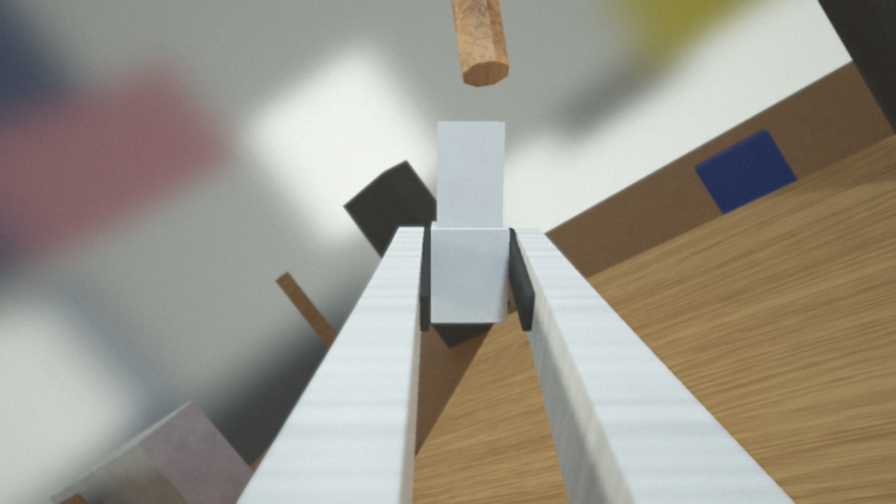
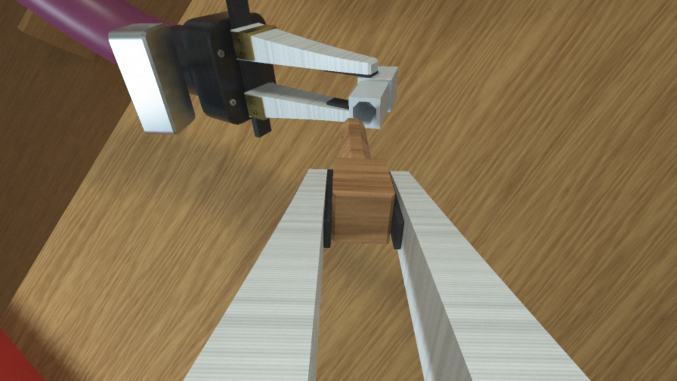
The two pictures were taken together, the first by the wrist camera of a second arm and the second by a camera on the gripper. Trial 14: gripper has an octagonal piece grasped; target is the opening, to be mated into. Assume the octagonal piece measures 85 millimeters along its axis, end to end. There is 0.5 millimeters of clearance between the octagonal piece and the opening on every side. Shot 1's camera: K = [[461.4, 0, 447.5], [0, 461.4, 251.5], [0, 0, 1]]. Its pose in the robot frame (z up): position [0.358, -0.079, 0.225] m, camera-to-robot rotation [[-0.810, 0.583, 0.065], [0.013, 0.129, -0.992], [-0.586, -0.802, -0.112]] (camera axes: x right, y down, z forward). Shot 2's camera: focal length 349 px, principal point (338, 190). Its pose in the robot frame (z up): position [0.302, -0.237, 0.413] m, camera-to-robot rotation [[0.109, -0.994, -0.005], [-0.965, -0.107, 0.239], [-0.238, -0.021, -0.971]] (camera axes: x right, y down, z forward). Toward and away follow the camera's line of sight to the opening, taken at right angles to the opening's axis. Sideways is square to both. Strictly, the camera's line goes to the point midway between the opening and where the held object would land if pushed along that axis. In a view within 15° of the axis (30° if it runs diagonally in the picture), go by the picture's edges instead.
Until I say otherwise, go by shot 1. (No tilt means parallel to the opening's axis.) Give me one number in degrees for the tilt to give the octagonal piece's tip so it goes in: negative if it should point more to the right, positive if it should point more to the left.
+9°
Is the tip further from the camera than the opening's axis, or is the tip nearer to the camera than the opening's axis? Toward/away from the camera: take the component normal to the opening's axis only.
nearer
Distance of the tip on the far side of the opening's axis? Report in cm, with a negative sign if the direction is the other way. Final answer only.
-0.3
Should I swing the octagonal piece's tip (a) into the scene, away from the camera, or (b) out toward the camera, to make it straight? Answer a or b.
a
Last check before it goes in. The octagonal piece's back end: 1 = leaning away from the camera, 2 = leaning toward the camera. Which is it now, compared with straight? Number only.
1
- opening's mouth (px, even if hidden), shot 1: (469, 125)
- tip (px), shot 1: (485, 75)
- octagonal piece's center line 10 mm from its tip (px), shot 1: (480, 38)
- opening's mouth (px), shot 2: (364, 113)
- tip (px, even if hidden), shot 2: (352, 129)
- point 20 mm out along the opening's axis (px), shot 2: (355, 129)
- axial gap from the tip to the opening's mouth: 1.2 cm
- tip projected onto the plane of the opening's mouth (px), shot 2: (358, 119)
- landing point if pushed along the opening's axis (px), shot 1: (485, 123)
